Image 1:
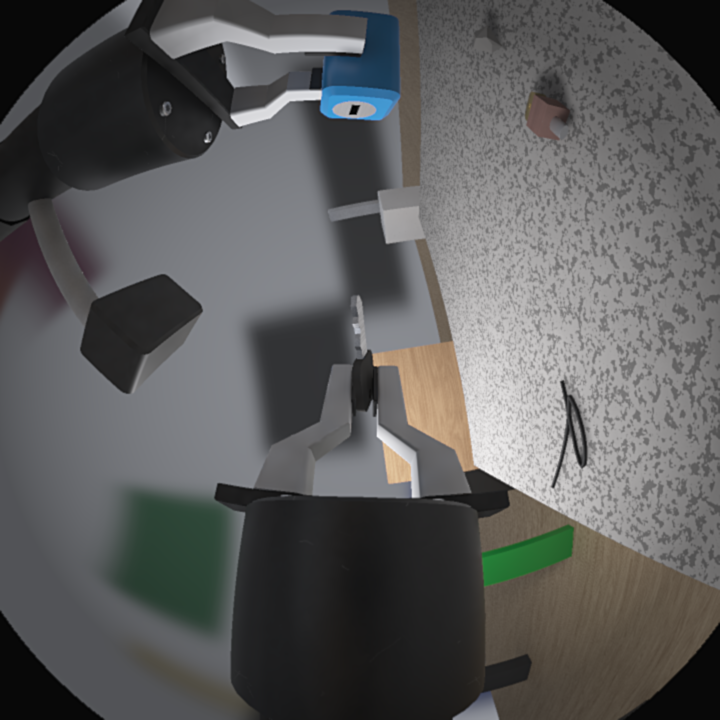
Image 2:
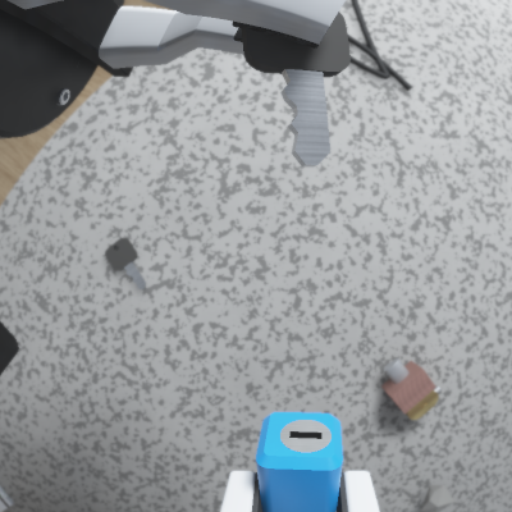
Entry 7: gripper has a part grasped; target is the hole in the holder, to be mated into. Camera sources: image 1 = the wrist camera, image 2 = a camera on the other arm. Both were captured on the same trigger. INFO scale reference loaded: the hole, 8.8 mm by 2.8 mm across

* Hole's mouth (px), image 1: (354, 110)
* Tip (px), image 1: (355, 296)
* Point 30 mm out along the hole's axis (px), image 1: (352, 188)
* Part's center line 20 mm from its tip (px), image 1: (361, 349)
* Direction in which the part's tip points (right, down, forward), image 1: [-0.10, -0.91, -0.40]
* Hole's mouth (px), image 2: (305, 435)
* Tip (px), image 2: (309, 165)
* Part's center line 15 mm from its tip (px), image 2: (303, 100)
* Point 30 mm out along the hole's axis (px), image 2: (307, 333)
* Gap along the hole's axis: 67.1 mm
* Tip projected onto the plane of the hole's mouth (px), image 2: (306, 432)
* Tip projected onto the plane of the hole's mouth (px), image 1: (358, 110)
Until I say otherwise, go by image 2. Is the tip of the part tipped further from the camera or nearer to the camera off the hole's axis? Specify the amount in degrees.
6 deg nearer
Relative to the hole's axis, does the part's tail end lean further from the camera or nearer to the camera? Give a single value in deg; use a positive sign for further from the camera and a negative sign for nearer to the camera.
6
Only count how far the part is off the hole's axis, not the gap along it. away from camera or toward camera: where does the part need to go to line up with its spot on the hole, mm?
toward camera, 1.3 mm
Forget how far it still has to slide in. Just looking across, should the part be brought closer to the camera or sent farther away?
closer
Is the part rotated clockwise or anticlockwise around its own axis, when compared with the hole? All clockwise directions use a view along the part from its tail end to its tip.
Anticlockwise
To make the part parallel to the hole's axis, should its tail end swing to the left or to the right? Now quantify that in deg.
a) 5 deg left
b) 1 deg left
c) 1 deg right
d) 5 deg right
d
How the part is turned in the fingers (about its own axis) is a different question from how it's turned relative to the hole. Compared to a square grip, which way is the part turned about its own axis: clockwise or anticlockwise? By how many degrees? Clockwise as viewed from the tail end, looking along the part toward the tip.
13 deg anticlockwise
